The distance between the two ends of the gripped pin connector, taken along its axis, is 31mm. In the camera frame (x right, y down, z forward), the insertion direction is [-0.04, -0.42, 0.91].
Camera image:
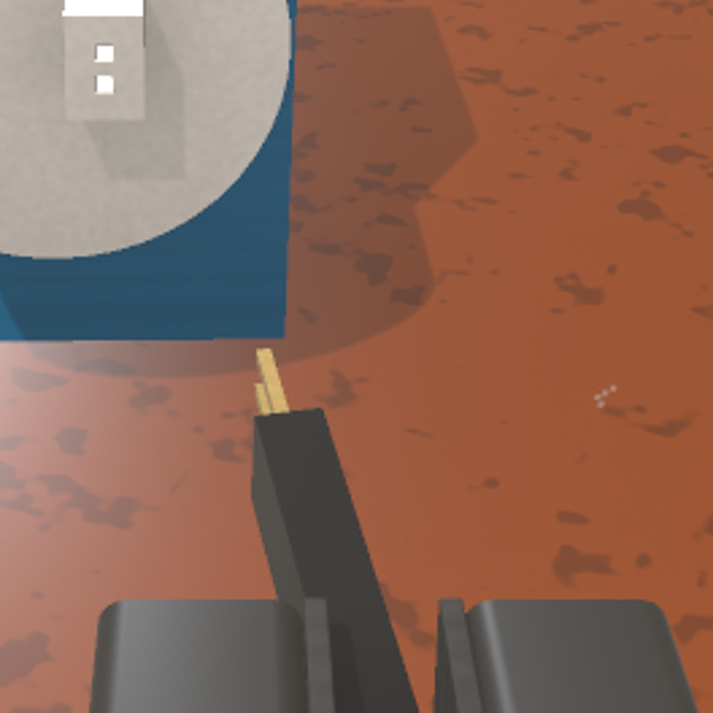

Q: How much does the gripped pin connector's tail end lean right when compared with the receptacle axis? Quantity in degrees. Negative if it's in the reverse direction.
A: 8

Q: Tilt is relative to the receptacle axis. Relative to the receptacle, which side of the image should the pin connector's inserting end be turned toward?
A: Right

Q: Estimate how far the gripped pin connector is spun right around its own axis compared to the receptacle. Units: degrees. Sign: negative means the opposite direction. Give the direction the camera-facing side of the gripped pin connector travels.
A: -1

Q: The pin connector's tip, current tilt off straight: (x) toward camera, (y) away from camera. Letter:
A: x

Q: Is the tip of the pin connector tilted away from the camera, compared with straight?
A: No
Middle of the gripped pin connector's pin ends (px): (262, 371)
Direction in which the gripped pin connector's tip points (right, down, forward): [-0.19, -0.57, 0.80]
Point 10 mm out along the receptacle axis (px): (102, 129)
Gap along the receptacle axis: 39.8 mm
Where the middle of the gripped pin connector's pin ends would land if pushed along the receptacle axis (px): (229, 65)
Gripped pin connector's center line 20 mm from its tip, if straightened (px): (290, 623)
